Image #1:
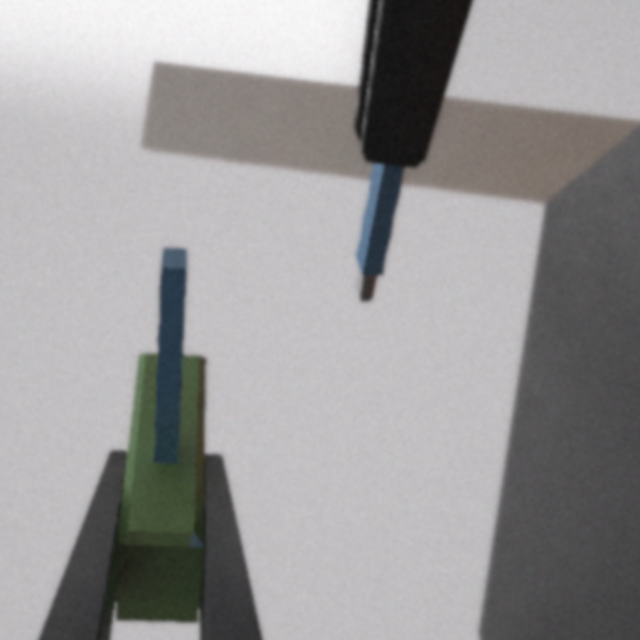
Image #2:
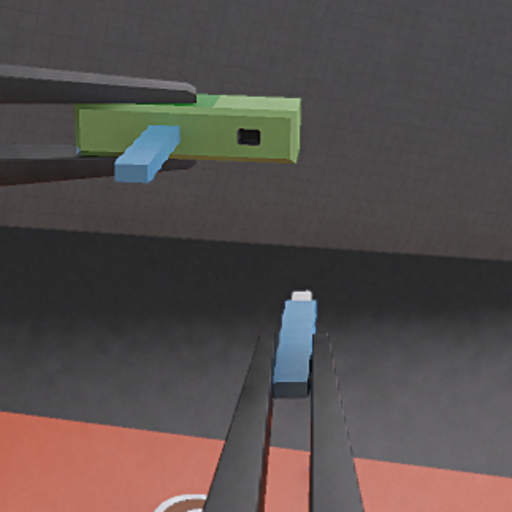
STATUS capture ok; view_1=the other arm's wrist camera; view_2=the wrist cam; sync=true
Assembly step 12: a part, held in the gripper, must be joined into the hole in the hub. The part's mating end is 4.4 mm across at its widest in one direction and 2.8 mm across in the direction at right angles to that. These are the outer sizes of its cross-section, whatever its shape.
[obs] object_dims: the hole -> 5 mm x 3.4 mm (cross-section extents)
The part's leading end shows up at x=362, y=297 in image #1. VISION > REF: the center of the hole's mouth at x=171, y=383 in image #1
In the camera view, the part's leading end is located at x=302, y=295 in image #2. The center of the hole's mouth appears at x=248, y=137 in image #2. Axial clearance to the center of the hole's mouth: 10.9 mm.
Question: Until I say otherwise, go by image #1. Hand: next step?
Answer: Swing the part's back end 3° left, pivoting on its tip. Roll it 4° clockwise, as seen from its back end. Shift the part 31.1 mm left and 15.8 mm towards the camera. Then guide it straight in.

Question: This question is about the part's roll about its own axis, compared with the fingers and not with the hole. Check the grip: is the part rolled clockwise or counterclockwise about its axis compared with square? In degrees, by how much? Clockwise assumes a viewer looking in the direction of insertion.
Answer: Counterclockwise, 4°
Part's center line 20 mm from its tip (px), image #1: x=383, y=192
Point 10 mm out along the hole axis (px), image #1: x=173, y=332
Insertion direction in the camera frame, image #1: [-0.08, 0.86, 0.51]
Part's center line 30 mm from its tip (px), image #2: x=294, y=364
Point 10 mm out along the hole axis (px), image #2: x=243, y=147
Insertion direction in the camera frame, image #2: [-0.01, -0.30, 0.95]
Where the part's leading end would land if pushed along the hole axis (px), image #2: x=304, y=277
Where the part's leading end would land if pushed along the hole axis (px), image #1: x=355, y=350

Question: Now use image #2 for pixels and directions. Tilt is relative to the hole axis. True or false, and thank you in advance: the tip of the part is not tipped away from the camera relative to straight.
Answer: True

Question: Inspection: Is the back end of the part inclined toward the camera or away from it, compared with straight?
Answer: The back end is inclined 3° away from the camera.
